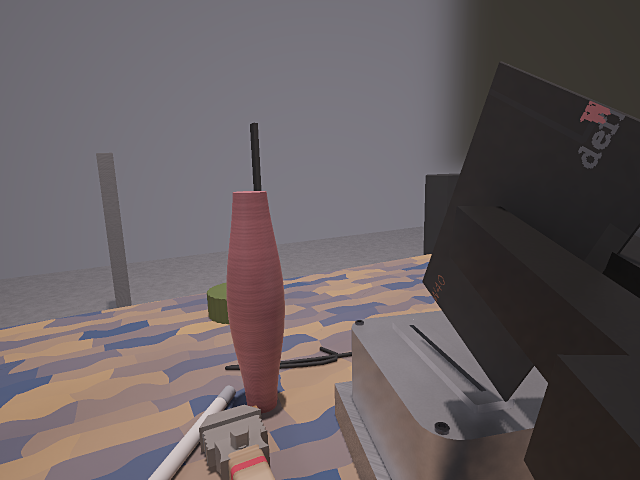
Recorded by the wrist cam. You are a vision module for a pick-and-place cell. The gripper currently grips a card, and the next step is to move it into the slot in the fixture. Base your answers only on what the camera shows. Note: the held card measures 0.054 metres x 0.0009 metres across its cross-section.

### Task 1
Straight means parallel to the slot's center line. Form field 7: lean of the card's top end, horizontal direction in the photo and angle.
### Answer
Right, 14.7°
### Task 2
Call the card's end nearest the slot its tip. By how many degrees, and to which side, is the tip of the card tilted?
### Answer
14.7° to the left
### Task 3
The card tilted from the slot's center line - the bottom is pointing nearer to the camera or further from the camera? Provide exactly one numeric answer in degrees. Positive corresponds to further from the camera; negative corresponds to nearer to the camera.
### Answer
24.5
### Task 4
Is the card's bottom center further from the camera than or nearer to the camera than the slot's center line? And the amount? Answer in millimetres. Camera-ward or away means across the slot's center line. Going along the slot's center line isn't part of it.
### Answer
10 mm nearer
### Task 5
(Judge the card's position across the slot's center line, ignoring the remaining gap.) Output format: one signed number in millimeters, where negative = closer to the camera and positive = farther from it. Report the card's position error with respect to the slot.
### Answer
-10
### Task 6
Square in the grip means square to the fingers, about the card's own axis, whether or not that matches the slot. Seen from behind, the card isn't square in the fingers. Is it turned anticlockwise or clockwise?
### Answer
anticlockwise
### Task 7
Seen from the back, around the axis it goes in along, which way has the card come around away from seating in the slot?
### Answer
Counterclockwise
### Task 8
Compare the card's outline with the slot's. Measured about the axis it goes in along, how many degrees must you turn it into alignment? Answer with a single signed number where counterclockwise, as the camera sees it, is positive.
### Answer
-5.4 degrees
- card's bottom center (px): (458, 333)
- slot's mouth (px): (441, 352)
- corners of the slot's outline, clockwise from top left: (409, 325), (413, 324), (486, 390), (480, 391)
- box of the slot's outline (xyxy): [409, 324, 486, 391]
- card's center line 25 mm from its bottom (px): (482, 285)
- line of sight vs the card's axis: 44.3°
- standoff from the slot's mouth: 13 mm
